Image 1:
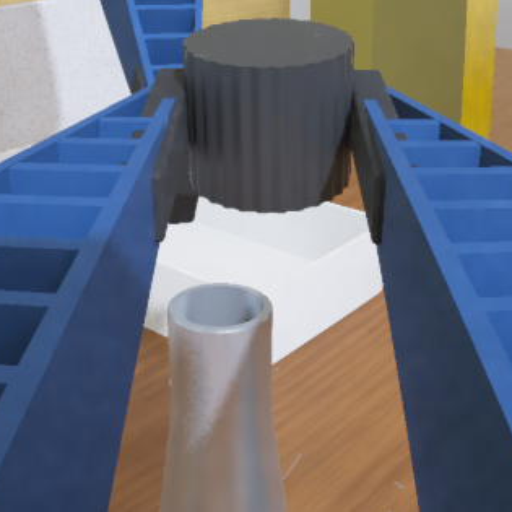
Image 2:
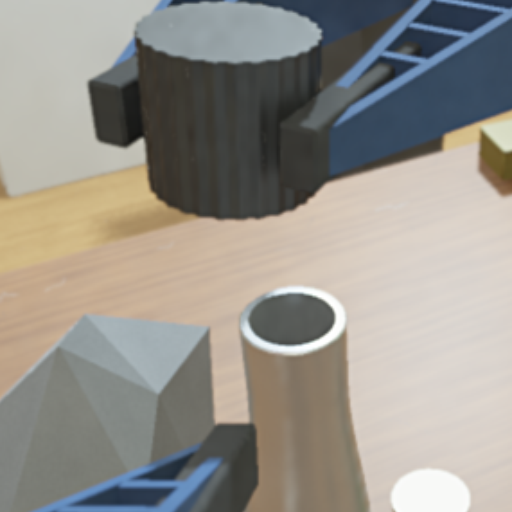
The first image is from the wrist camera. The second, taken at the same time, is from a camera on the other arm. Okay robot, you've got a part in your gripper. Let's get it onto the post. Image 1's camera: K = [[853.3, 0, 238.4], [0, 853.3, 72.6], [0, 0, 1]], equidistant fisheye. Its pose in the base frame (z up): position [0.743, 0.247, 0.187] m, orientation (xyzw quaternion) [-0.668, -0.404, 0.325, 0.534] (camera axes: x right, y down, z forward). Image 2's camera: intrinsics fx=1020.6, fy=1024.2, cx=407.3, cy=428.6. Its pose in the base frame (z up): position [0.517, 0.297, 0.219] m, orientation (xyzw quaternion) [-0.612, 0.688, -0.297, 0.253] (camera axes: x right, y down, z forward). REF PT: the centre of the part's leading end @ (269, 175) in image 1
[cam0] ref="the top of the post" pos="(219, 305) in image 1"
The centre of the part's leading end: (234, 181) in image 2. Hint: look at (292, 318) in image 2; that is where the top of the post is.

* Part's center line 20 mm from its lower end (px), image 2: (229, 31)
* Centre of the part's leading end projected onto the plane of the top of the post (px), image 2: (249, 306)
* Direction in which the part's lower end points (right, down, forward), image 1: [0.02, 0.95, 0.32]
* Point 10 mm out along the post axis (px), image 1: (219, 246)
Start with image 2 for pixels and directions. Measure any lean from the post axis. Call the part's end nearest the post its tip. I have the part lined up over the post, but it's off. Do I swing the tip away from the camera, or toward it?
Away from the camera.
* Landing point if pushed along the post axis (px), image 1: (268, 306)
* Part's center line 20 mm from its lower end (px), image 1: (268, 41)
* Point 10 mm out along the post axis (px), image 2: (288, 262)
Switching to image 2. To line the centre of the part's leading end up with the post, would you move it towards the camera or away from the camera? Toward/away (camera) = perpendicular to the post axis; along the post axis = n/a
Towards
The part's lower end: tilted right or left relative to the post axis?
Left
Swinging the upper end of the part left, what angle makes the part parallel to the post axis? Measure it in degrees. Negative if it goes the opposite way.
+4.0
